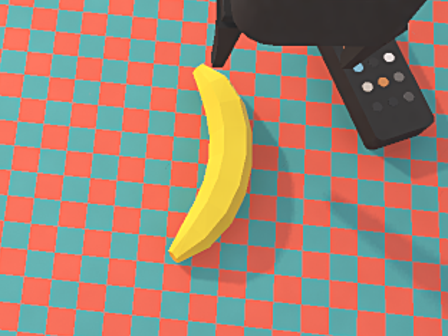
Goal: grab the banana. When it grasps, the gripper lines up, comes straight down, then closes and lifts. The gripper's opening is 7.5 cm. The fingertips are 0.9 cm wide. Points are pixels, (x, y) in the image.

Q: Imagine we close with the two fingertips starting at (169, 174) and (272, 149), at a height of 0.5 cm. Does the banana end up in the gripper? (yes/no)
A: yes
